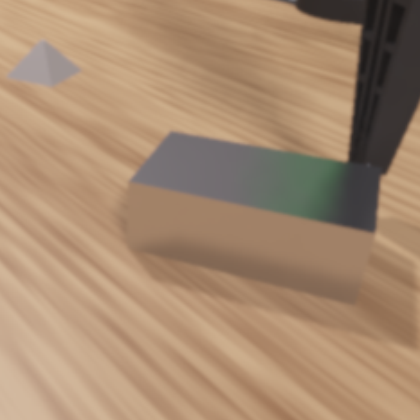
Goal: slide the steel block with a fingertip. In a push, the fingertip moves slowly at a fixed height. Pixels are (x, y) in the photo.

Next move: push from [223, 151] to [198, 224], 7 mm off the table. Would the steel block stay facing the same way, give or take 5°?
No
